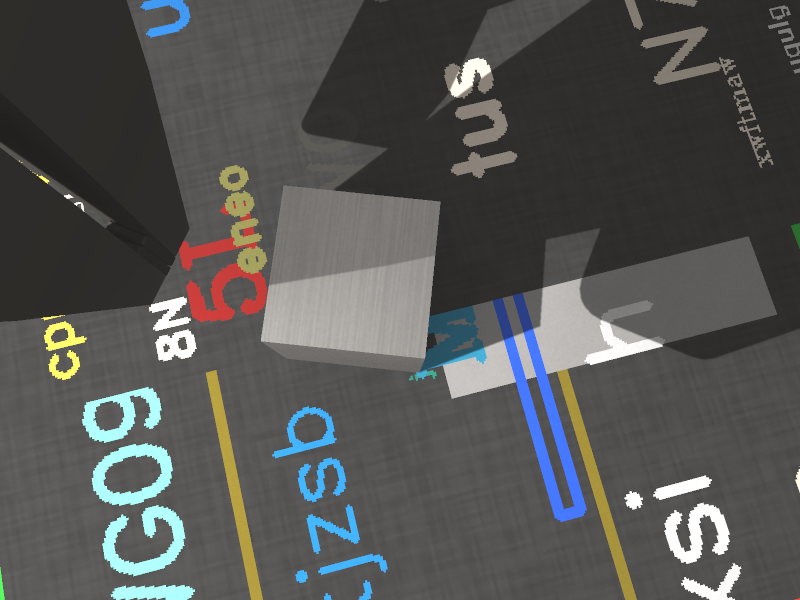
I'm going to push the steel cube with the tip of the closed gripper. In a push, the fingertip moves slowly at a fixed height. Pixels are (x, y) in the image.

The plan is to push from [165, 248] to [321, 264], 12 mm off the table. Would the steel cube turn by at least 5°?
Yes.
